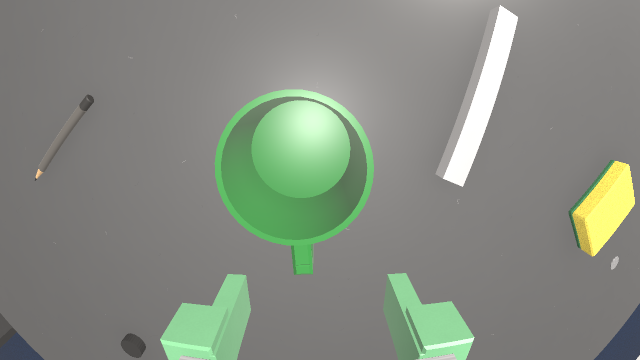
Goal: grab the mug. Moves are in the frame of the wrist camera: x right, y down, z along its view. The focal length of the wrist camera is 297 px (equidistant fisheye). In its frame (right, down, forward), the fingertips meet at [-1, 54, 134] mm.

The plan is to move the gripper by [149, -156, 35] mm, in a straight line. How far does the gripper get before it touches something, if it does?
About 90 mm
